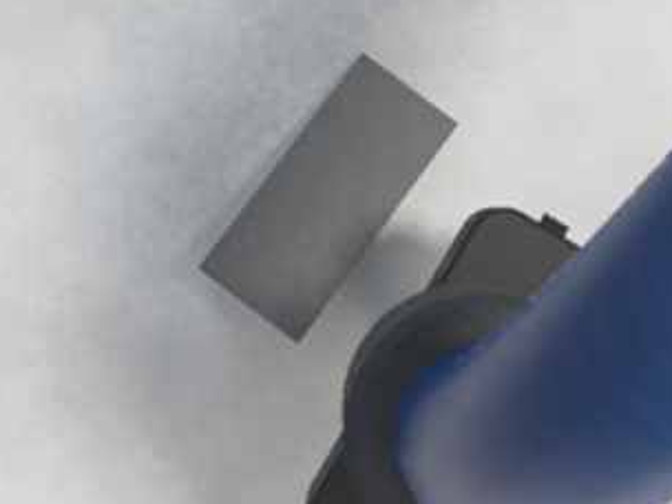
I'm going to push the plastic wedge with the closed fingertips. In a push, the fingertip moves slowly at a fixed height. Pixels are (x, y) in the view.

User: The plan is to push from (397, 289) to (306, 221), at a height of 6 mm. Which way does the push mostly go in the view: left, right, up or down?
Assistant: left

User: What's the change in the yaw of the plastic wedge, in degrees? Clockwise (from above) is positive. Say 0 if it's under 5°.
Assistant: 0
